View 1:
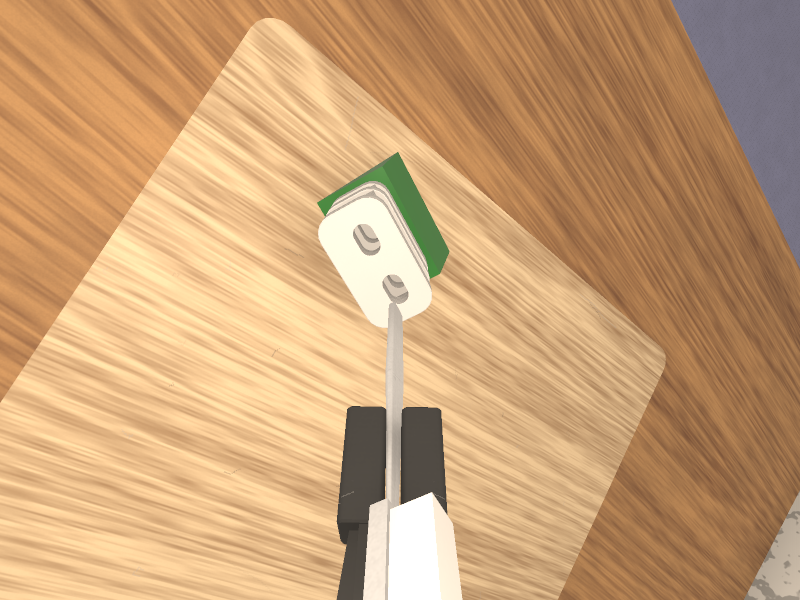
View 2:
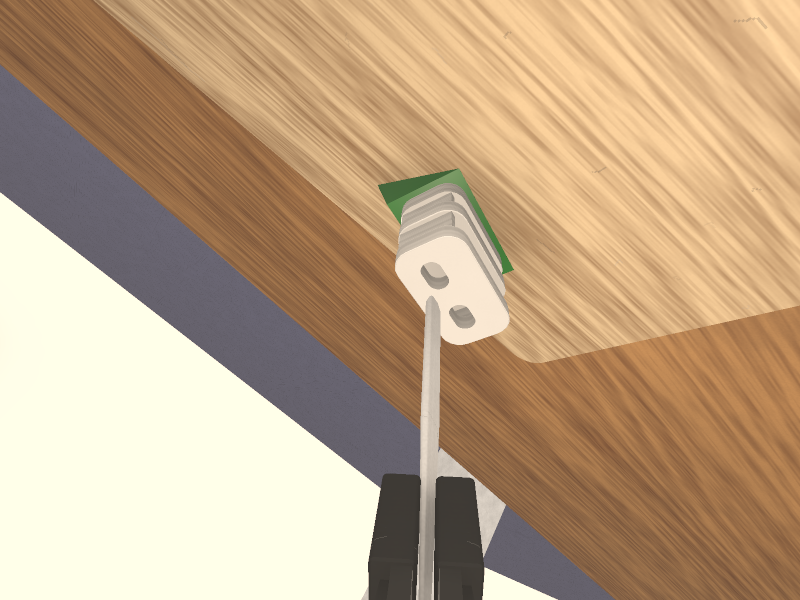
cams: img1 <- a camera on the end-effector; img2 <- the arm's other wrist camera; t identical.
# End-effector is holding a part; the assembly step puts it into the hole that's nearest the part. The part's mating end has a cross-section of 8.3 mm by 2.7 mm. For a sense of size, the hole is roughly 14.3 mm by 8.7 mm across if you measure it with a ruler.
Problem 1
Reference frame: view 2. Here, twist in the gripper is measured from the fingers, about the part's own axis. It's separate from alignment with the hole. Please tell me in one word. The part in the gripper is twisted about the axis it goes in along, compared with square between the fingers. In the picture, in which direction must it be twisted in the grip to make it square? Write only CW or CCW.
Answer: CW

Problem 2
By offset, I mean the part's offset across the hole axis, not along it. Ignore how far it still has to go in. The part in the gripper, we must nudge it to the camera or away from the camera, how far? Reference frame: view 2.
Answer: Away from the camera, 1.4 mm.
